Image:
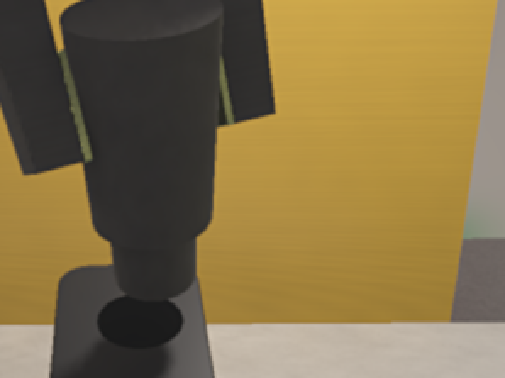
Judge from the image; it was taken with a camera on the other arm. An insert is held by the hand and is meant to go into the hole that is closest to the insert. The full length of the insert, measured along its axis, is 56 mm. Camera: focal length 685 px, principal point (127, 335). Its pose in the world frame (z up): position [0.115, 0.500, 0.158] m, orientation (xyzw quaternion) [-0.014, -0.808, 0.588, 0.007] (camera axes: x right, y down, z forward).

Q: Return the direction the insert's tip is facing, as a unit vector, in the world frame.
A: [-0.08, -0.41, -0.91]
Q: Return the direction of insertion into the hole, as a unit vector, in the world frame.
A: [-0.04, -0.40, -0.92]
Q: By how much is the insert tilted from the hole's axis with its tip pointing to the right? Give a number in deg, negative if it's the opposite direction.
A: 2
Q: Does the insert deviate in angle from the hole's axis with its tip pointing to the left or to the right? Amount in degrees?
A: Right, 2°
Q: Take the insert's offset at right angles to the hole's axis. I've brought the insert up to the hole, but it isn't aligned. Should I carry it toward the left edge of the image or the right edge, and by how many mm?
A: The left edge, 3.6 mm
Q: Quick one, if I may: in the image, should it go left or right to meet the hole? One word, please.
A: left
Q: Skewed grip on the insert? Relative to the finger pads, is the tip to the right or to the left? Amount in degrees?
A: 0°
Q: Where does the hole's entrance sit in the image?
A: (140, 319)
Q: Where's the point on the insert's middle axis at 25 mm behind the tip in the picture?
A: (149, 175)
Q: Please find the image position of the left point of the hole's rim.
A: (96, 320)
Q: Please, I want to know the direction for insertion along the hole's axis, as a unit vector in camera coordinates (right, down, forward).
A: [0.03, 0.75, 0.66]
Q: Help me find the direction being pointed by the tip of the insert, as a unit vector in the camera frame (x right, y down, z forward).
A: [0.07, 0.74, 0.67]
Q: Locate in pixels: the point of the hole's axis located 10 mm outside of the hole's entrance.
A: (139, 286)
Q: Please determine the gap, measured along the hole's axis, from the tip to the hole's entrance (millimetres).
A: 13.1 mm
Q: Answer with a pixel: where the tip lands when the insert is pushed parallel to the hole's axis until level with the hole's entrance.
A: (155, 321)
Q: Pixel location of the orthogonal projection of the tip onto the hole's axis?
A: (139, 275)
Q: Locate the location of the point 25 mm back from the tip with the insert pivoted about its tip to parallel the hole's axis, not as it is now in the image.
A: (154, 174)
